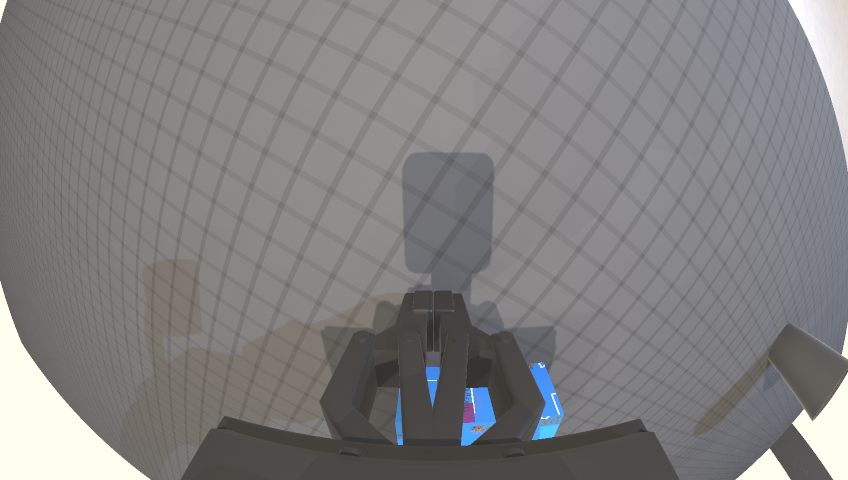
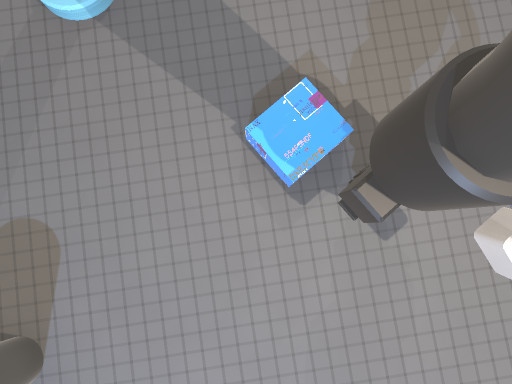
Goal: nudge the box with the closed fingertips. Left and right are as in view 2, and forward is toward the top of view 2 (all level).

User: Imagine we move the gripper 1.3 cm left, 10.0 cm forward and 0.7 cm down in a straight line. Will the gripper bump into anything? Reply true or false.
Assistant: true
